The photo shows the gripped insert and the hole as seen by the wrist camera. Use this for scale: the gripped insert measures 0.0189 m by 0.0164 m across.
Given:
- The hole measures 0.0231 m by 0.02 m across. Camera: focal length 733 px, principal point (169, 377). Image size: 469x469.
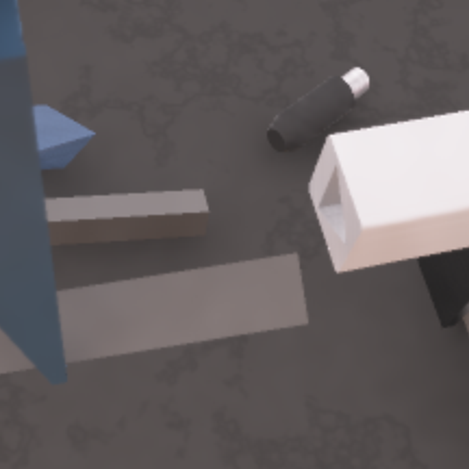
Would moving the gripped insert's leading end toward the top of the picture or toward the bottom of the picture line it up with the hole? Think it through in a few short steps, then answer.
Leading end at (298, 290), hole at (333, 206)
Gap along the axis ≈ 19.0 mm
Pushed straight in, it lands at (365, 276)
Its miss has a component of 75.2 px toward the bottom of the picture
Scale that way ≈ 3.58 px/mm
Offset = 75.2 / 3.58 = 21.0 mm
So: up
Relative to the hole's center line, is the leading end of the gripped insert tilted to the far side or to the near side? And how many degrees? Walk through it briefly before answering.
If it were straight, the gripped insert would be seen about 73° from end-on
It's seen about 77° from end-on
Its tail end leans 77 - 73 = 4° to the far side, so its leading end points to the near side
So: near side, 4 degrees
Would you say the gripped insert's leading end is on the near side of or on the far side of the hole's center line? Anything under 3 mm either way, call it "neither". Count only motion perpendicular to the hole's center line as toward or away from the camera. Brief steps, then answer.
Leading end at (298, 290), hole at (333, 206)
Gap along the axis ≈ 19.0 mm
Pushed straight in, it lands at (365, 276)
Its miss has a component of 20.7 px to the near side
Scale that way ≈ 1.33 px/mm
Offset = 20.7 / 1.33 = 15.6 mm
So: near side
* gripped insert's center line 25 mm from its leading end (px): (208, 304)
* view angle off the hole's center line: 69 degrees
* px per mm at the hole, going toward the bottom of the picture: 3.5
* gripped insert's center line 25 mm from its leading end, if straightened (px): (209, 307)
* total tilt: 5 degrees
